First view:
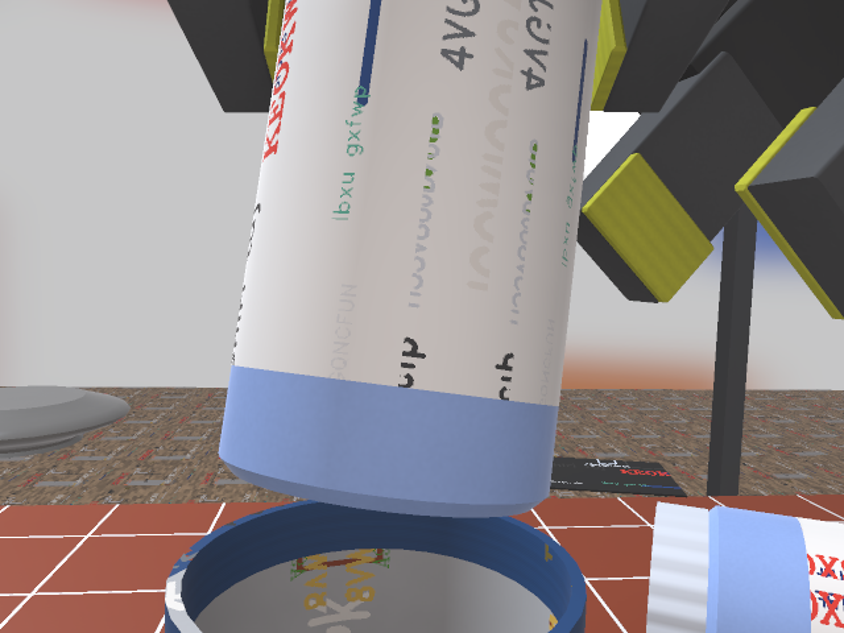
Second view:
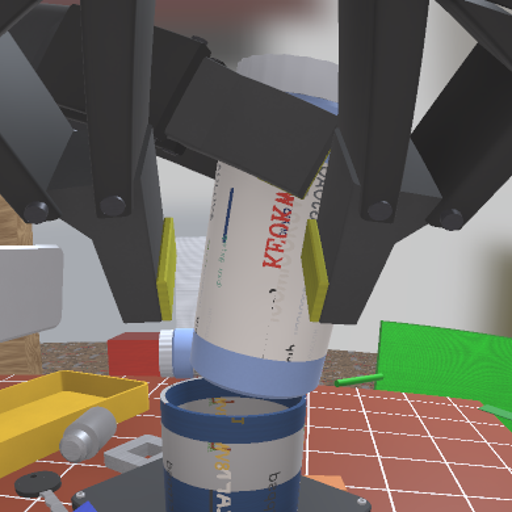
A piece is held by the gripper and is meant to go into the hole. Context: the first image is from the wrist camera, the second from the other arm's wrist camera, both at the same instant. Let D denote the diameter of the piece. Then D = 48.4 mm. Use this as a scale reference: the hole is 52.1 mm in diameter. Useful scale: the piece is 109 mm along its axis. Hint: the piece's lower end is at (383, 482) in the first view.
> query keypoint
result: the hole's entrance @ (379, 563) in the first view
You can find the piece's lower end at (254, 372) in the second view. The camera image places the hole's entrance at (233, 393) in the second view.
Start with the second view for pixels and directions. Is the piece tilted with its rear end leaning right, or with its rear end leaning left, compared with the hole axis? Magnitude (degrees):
right, 8.5°
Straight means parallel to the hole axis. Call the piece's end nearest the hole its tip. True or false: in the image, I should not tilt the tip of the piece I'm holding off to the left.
True
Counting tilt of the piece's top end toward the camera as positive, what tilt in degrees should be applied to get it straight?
-8.1°
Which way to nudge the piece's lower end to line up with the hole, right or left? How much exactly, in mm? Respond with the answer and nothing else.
left, 7.6 mm
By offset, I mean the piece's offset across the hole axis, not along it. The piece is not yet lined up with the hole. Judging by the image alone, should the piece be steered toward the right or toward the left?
Toward the left
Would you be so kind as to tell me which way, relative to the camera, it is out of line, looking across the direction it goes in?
Toward the camera
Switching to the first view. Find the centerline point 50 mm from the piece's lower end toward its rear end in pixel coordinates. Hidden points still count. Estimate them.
(424, 158)
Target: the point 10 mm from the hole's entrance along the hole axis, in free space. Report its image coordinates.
(380, 493)
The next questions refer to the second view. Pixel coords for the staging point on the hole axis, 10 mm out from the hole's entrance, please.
(233, 367)
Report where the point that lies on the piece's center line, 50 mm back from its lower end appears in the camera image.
(279, 239)
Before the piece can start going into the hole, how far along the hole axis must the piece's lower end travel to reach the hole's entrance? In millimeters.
8.9 mm
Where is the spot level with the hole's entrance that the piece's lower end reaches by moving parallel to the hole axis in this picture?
(253, 395)
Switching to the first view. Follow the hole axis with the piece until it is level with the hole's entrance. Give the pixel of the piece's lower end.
(382, 540)
